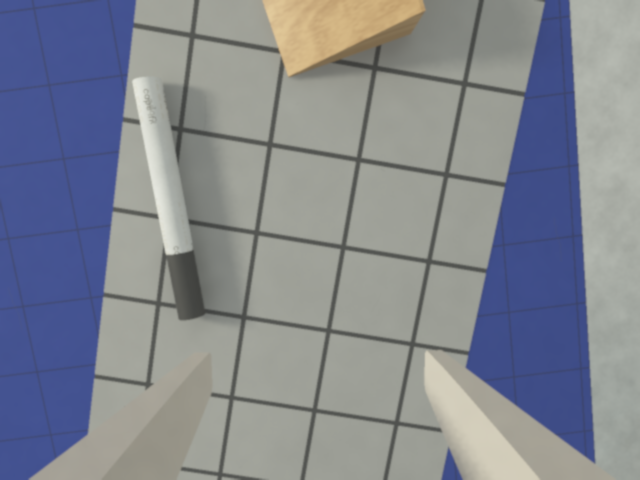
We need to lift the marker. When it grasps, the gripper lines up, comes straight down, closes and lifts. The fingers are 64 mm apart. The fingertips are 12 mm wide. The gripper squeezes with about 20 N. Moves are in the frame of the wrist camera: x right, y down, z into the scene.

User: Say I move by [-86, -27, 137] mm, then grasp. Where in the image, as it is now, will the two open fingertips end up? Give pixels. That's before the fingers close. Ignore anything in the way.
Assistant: [123, 260] and [229, 259]

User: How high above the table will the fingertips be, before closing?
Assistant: 5 mm

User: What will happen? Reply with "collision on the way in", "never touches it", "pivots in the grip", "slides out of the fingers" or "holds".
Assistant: holds
